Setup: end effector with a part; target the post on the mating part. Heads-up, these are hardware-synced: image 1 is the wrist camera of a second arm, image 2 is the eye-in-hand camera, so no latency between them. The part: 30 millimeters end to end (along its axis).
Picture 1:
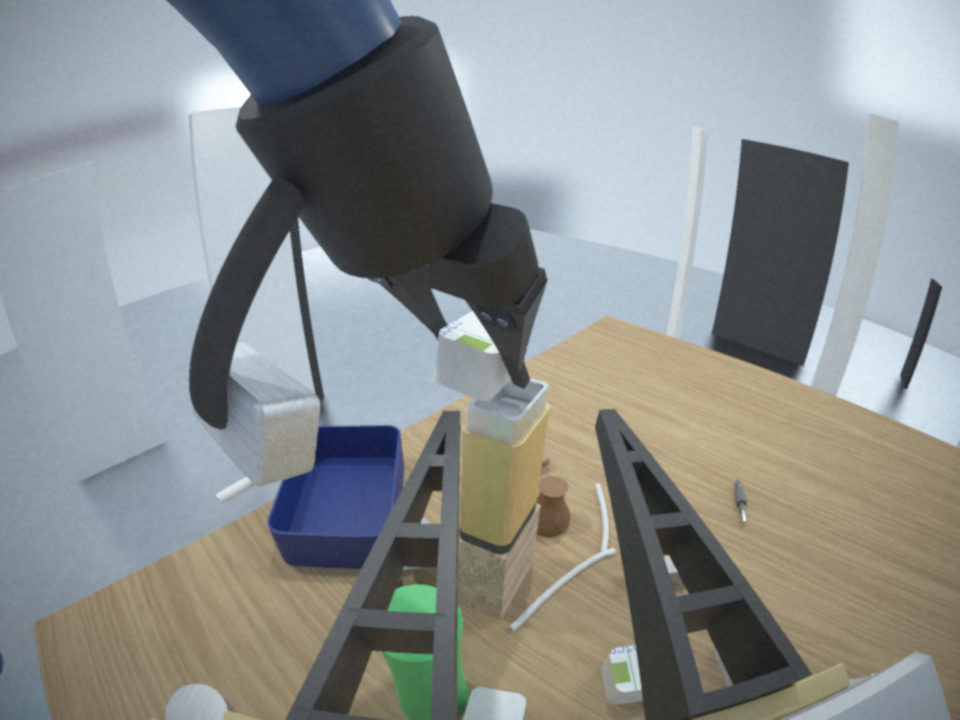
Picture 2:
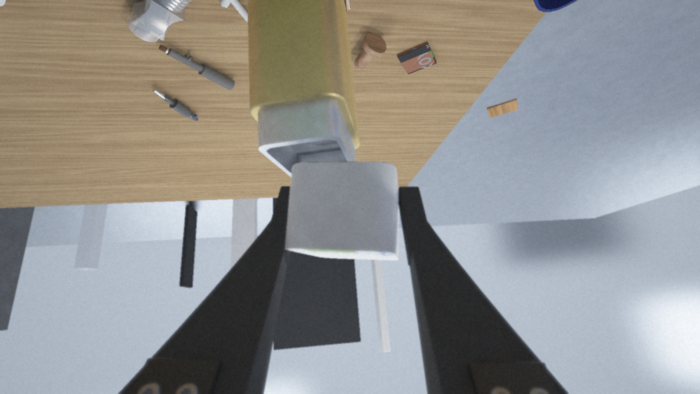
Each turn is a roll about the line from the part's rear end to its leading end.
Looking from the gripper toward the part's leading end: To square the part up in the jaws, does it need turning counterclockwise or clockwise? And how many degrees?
9 deg clockwise
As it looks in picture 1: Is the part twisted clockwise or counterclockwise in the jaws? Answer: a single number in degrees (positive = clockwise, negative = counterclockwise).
-9
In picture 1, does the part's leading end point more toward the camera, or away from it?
away
